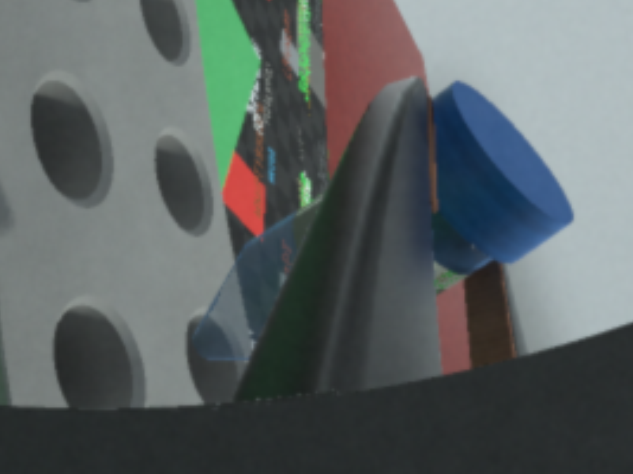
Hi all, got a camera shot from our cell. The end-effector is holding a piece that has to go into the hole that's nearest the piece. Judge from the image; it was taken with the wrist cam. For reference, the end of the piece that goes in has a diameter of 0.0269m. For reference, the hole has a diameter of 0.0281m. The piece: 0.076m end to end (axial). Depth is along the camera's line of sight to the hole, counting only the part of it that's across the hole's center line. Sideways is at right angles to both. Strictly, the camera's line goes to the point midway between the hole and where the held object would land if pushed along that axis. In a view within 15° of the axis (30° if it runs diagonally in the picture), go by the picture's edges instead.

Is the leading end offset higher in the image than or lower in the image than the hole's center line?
higher
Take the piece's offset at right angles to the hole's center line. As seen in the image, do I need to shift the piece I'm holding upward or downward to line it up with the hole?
downward
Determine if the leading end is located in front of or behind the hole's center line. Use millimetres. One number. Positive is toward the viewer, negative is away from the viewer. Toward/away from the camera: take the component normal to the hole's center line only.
-2.4
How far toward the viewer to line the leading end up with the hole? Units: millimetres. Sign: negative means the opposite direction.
2.4
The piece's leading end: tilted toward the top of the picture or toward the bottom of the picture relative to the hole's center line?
down
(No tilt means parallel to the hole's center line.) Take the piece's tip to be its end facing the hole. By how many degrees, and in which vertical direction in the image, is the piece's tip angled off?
17.7° down
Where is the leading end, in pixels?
(205, 346)
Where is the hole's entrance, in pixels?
(102, 367)
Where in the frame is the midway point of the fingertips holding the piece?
(447, 180)
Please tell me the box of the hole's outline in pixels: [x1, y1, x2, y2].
[59, 304, 140, 430]
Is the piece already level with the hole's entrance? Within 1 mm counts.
no
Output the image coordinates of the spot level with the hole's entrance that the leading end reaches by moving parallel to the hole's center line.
(106, 353)
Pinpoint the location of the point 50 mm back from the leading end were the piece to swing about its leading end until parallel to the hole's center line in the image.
(450, 303)
